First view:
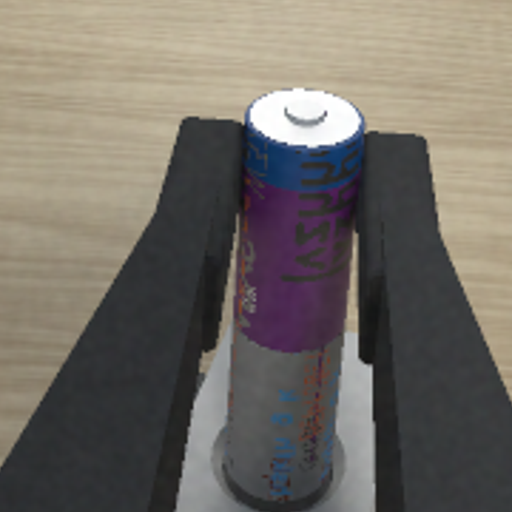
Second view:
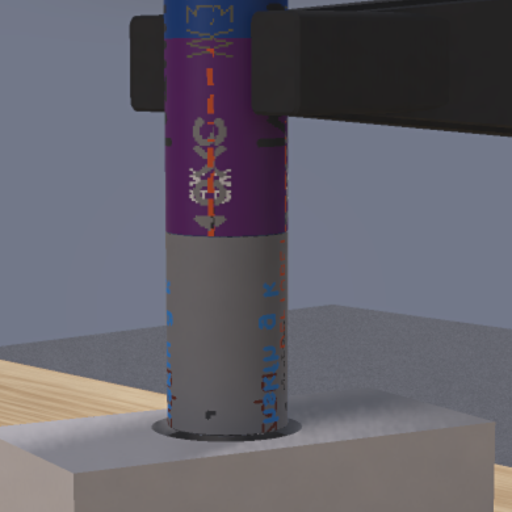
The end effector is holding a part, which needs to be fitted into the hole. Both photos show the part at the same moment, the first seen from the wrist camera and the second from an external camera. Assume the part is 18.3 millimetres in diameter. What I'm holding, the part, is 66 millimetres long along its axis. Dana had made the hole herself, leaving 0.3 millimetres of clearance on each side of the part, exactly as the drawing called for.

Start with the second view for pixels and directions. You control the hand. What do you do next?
It's lined up and straight, so push it straight in.
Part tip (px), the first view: [278, 456]
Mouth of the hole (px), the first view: [278, 457]
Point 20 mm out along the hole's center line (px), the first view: [286, 360]
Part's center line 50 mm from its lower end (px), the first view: [298, 202]
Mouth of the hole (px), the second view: [226, 426]
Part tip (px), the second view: [227, 425]
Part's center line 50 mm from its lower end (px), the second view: [226, 93]
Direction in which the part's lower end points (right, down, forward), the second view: [0.00, 0.99, 0.13]
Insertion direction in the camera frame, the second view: [0.00, 0.99, 0.13]
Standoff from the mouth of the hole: 0 mm
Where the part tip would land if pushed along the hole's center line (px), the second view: [227, 426]
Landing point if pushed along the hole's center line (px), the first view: [278, 457]
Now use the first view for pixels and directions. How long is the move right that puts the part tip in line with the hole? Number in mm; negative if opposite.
0
